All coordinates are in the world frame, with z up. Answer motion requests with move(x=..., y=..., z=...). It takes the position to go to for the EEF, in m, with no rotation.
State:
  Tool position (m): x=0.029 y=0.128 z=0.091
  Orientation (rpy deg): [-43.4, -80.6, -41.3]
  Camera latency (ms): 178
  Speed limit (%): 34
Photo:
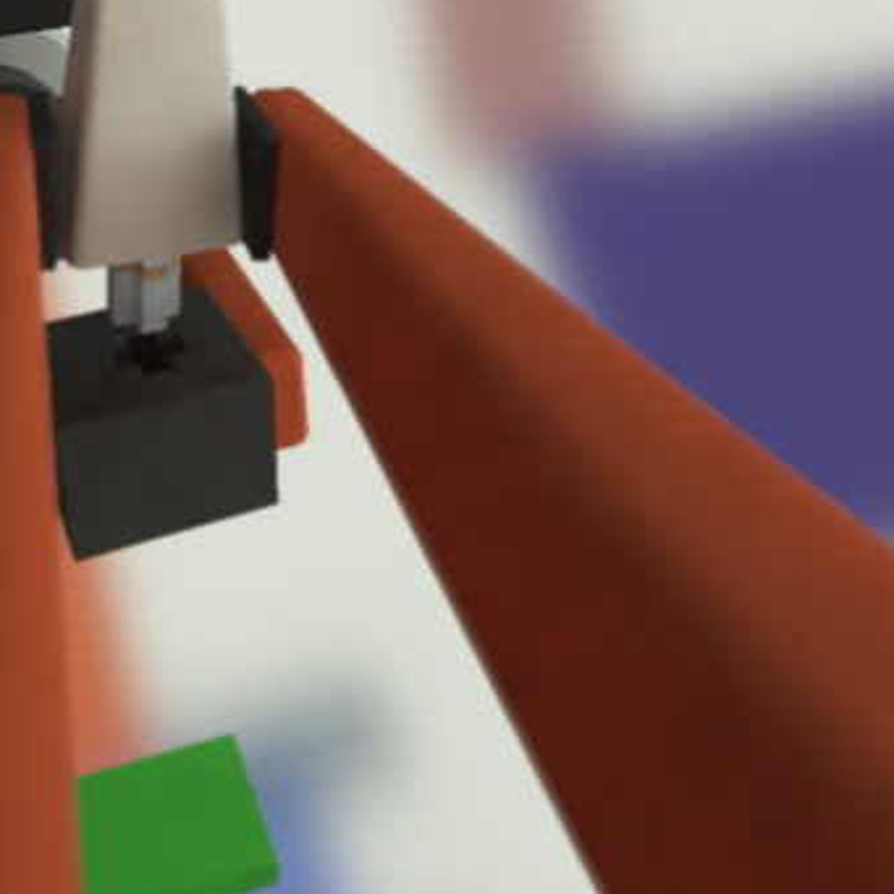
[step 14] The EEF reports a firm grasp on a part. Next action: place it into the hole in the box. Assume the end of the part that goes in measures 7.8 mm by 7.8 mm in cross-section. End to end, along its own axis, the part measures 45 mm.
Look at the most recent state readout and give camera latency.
178 ms
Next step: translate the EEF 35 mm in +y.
move(x=0.029, y=0.163, z=0.091)
